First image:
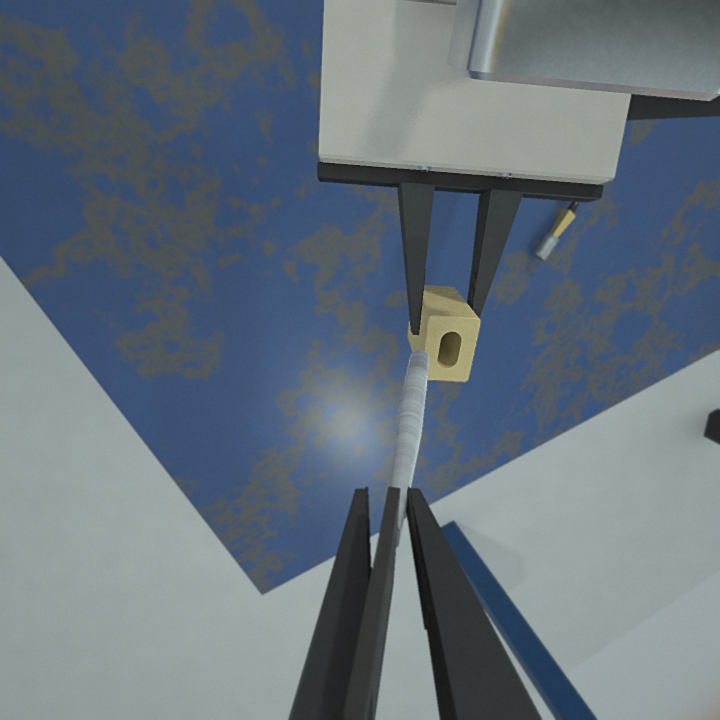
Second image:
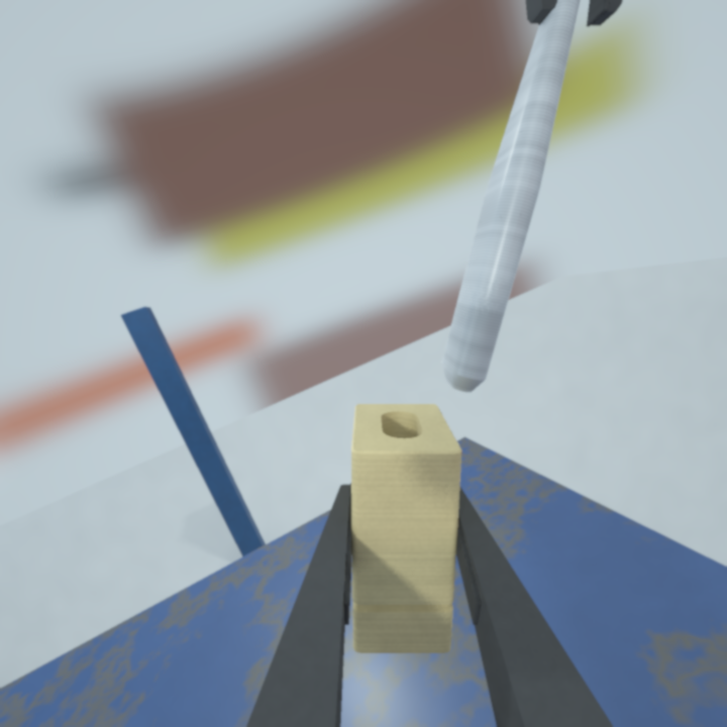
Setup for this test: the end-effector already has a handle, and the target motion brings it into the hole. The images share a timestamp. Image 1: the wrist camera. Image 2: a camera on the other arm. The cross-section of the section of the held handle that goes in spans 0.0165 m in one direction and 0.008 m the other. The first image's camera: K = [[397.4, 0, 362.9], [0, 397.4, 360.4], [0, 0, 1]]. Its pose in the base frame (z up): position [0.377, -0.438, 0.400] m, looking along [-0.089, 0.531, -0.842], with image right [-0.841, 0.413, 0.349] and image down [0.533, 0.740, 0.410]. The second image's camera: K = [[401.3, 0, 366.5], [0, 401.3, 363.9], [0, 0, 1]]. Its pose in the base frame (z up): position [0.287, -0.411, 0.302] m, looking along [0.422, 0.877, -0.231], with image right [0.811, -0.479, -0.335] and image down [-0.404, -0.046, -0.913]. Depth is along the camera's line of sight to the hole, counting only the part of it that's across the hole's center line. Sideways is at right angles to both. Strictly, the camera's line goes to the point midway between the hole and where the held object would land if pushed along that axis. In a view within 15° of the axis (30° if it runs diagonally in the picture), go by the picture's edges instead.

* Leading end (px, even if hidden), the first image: (419, 363)
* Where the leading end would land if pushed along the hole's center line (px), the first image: (416, 355)
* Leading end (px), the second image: (458, 385)
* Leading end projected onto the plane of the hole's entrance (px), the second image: (456, 418)
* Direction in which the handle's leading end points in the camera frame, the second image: [-0.21, 0.96, 0.21]
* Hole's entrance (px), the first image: (449, 350)
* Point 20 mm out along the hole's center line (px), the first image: (459, 371)
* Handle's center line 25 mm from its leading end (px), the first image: (414, 392)
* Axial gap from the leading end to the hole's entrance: 8.3 mm
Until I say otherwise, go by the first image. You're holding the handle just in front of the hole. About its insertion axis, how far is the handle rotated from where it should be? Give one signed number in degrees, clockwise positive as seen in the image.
-3°
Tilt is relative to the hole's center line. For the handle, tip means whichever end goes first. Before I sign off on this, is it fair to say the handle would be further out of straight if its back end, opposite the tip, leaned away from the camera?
No
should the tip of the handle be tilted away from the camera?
no
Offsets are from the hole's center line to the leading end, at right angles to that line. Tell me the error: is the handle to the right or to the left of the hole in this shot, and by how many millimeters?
To the left, 13.9 millimeters
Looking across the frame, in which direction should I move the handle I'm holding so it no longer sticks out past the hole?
To the right.
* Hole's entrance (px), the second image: (400, 423)
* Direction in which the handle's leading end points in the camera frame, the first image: [0.19, -0.42, 0.89]
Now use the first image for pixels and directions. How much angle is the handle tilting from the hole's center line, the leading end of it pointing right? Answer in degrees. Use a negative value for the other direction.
11
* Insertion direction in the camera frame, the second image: [0.00, 0.98, 0.22]
